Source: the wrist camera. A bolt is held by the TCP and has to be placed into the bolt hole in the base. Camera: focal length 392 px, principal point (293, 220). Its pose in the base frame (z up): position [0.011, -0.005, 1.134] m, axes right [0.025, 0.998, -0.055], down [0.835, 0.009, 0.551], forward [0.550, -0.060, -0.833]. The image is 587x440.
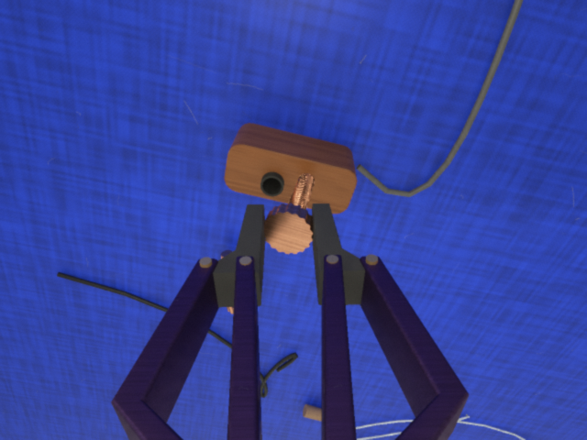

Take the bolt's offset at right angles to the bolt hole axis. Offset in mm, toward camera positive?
8 mm

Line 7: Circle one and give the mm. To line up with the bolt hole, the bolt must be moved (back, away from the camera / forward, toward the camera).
Back, away from the camera, 8 mm

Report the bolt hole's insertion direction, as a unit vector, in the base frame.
[0.00, 0.00, -1.00]

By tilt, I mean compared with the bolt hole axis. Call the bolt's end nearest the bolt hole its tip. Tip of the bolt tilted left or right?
Right

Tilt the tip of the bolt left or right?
Left

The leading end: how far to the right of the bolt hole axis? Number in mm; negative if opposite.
20

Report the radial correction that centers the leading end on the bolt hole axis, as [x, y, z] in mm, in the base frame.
[5.0, -20.7, 0.0]

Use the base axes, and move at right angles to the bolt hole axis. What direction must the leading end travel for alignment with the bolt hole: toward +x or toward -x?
+x
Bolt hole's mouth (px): (271, 186)
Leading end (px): (306, 180)
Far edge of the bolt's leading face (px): (305, 187)
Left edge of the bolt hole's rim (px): (262, 185)
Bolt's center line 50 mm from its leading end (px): (289, 228)
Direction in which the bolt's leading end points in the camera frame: [0.19, -0.54, 0.82]
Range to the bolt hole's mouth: 23.4 cm
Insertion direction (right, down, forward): [0.05, -0.55, 0.83]
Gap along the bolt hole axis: 2 mm
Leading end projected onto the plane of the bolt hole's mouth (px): (306, 178)
